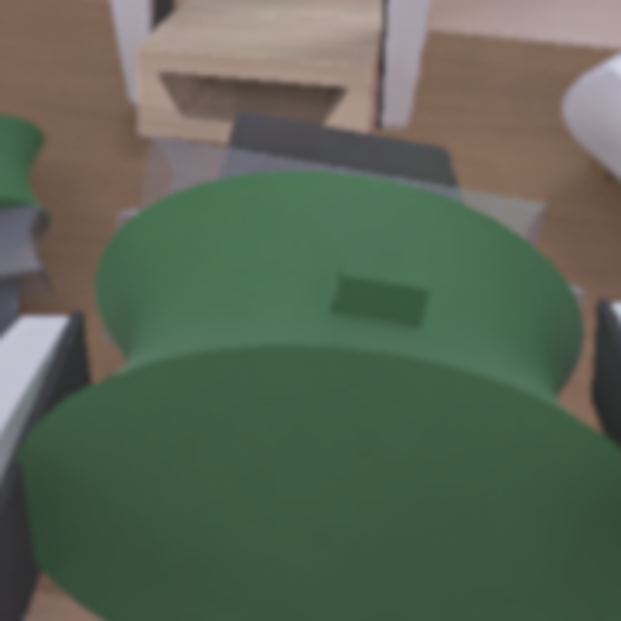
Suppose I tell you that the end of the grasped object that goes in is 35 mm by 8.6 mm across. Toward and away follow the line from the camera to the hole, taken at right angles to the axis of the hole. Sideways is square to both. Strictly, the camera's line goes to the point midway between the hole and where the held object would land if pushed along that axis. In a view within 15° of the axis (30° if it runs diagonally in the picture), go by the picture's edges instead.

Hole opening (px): (251, 101)
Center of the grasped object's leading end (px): (338, 151)
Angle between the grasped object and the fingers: 0°
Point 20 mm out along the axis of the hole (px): (226, 138)
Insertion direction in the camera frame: [0.13, -0.36, 0.92]
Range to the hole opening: 21.1 cm
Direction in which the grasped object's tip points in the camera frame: [-0.02, -0.36, 0.93]
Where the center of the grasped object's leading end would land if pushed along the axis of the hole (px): (357, 103)
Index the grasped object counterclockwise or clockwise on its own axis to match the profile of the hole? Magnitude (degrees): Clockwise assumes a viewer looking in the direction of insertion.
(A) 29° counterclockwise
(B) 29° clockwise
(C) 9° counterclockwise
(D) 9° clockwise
C
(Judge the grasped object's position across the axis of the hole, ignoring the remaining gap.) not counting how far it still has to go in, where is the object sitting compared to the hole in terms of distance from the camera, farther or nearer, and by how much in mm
nearer, 9.5 mm
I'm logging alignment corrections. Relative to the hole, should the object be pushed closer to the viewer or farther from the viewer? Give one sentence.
It should be pushed farther from the viewer.
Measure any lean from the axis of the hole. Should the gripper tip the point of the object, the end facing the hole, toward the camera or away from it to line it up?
Toward the camera
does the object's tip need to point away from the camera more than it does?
no
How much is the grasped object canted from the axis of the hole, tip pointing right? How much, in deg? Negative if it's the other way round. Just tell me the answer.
-7
